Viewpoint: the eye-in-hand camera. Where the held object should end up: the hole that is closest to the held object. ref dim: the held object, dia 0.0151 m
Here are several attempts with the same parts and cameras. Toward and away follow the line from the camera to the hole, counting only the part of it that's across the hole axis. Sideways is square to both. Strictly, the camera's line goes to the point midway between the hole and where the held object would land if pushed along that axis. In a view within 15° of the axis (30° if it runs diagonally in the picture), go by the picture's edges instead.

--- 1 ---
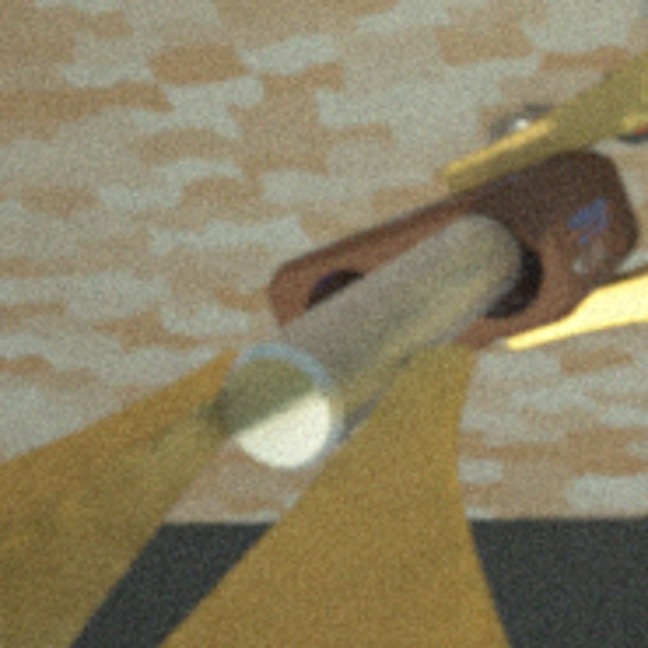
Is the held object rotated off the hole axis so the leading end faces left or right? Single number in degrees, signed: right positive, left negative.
-1

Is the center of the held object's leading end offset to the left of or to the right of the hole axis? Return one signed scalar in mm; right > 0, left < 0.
-0.8

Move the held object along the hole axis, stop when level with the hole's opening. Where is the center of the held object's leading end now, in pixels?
(489, 250)

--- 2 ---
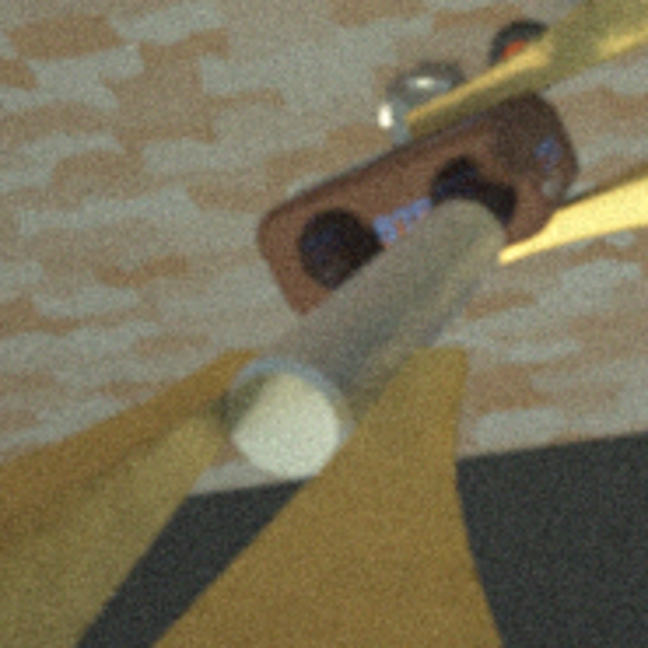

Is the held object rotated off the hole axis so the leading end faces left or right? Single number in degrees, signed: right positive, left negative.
5

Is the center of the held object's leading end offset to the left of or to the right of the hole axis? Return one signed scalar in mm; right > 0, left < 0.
6.0

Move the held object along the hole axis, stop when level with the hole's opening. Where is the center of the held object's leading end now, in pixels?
(501, 196)

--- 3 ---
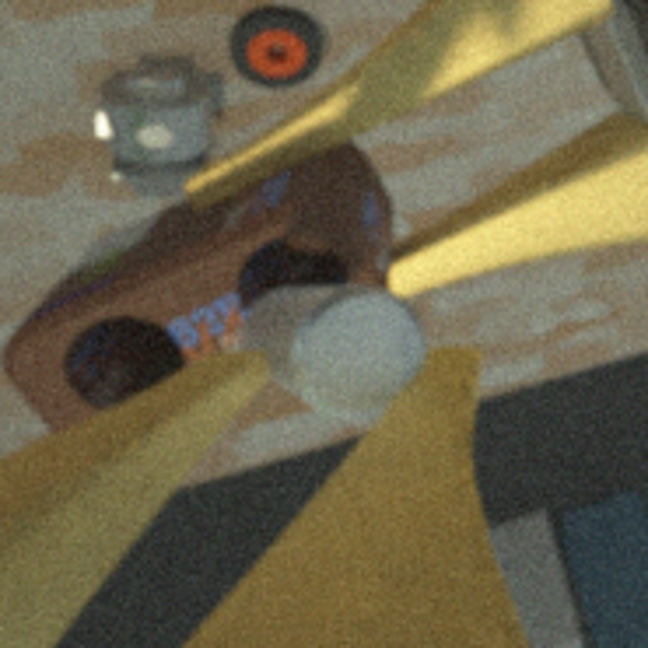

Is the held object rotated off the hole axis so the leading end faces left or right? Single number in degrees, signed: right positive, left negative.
-8

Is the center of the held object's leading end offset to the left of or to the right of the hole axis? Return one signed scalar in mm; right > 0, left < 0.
1.3

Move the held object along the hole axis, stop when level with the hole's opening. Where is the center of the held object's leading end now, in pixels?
(297, 300)

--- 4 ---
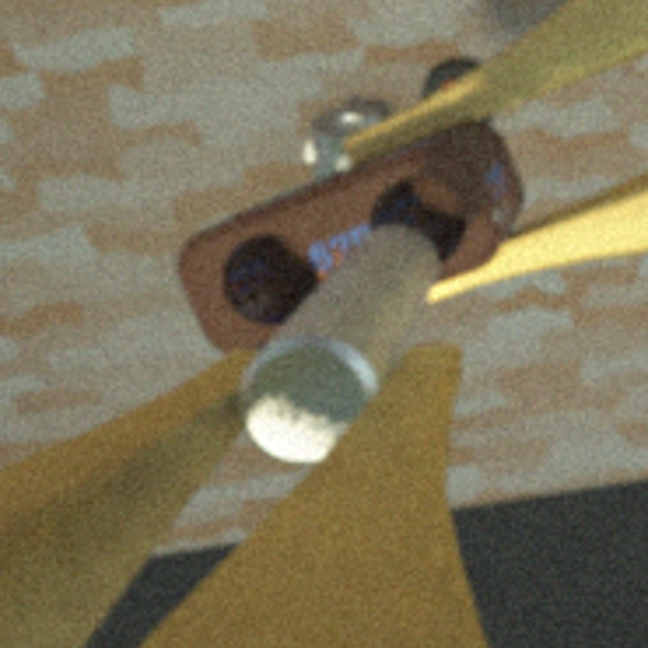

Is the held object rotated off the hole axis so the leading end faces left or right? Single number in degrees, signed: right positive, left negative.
-5

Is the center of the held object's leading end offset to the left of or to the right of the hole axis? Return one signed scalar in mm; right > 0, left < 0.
0.7

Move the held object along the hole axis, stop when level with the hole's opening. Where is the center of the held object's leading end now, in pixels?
(421, 238)

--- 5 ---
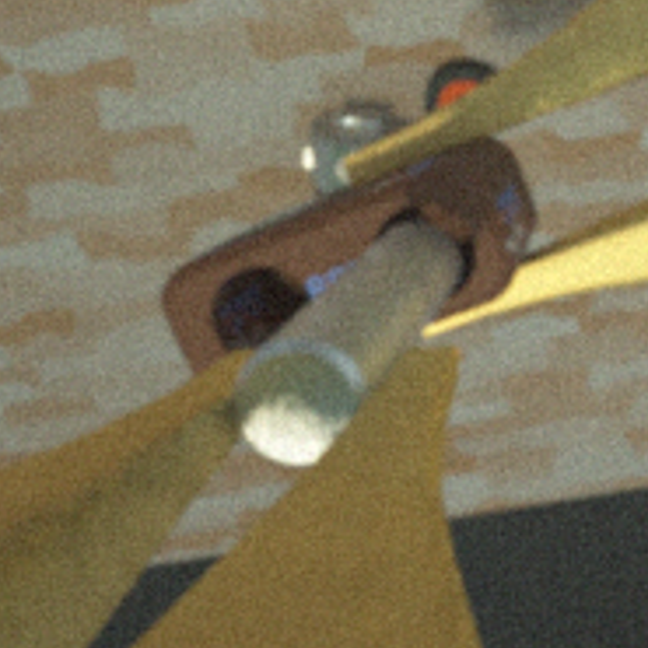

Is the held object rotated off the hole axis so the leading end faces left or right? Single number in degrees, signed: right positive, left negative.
0

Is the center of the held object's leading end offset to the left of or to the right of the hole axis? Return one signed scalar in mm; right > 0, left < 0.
0.0

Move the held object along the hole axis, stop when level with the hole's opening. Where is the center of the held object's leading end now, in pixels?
(424, 254)

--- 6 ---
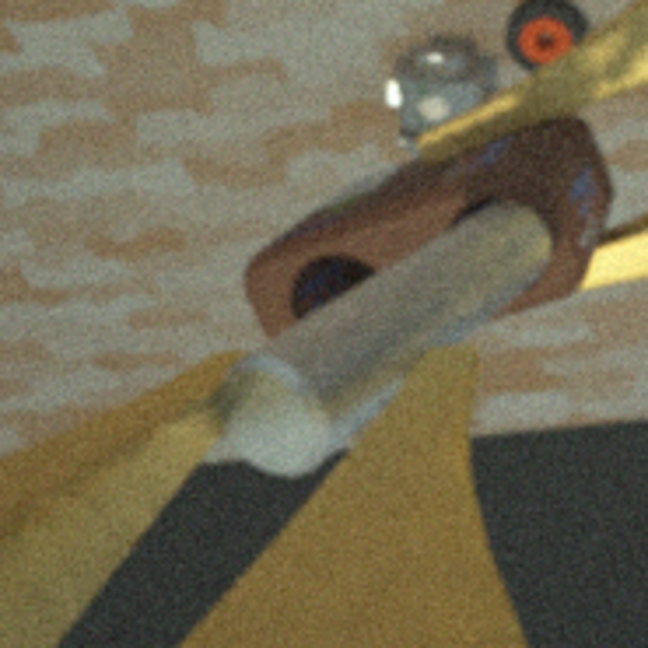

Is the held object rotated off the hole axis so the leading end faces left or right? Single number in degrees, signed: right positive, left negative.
16

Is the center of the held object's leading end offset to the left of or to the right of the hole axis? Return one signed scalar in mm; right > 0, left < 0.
3.8

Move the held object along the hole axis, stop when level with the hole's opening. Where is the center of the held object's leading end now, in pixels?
(517, 235)

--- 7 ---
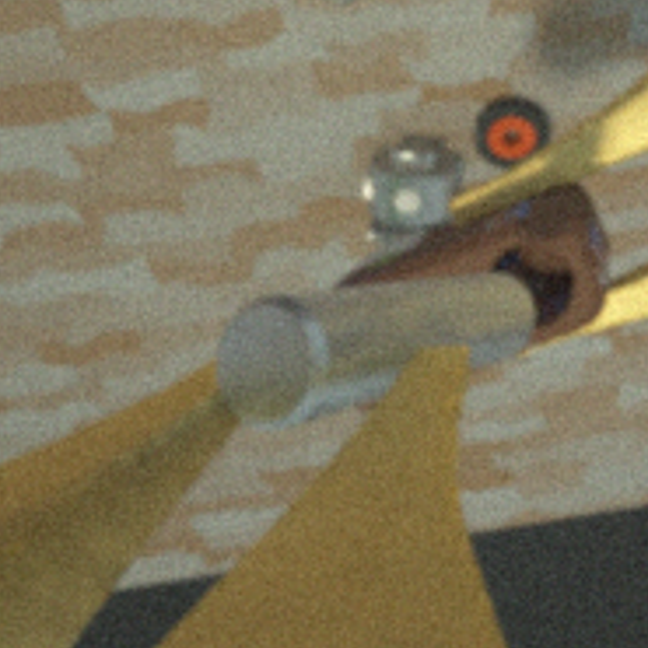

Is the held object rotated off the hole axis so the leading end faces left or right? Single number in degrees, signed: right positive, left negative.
22

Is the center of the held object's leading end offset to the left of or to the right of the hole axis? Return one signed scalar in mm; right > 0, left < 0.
-3.8

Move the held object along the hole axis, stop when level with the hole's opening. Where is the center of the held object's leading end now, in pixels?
(519, 267)

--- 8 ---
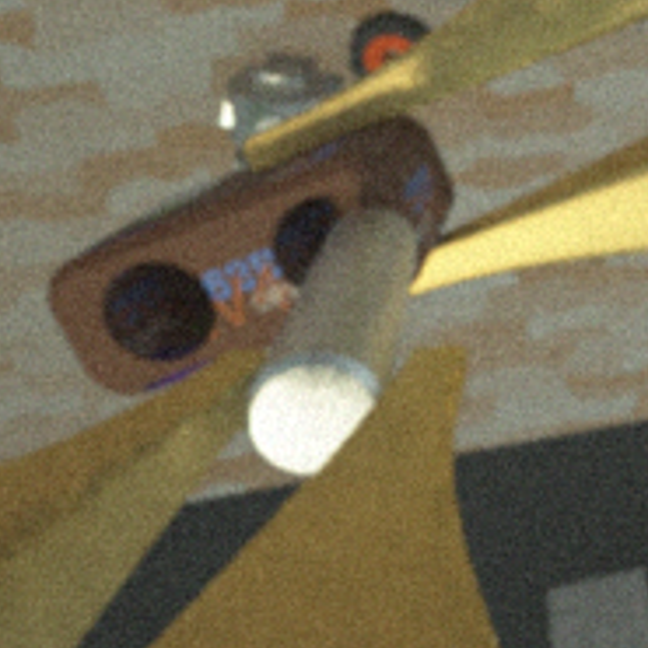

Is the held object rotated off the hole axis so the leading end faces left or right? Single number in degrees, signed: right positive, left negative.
-6

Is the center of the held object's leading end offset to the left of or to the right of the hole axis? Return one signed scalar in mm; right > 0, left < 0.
8.2

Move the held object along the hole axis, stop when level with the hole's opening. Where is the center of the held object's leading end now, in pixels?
(375, 242)
